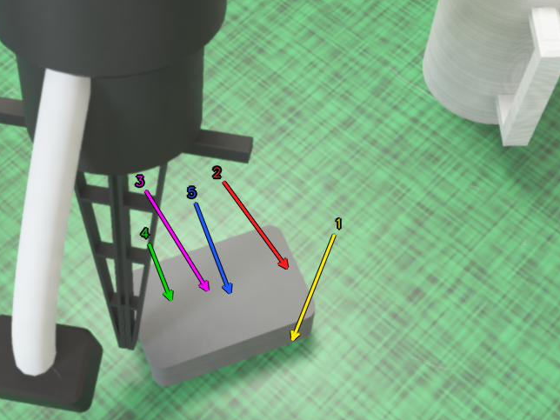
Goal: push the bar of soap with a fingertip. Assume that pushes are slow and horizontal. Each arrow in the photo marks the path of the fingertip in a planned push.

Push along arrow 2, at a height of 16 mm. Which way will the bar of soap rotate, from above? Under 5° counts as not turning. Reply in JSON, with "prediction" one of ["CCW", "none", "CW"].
{"prediction": "CW"}

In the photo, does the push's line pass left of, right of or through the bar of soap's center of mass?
Right of it

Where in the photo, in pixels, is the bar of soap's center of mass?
[218, 304]

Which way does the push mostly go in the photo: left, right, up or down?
down
